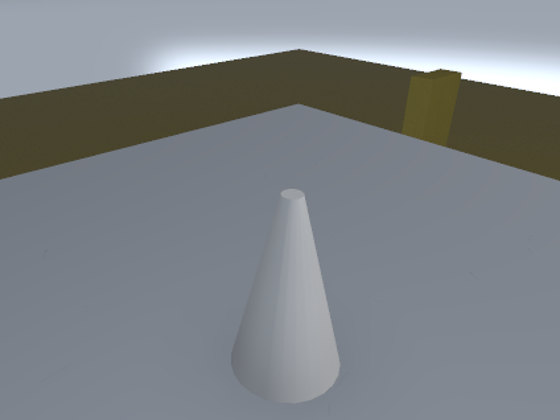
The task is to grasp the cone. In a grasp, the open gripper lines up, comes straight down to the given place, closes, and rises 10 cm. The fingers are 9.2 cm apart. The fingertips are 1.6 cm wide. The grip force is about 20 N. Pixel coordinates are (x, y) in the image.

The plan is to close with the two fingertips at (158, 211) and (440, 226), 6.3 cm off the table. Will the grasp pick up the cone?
Yes.
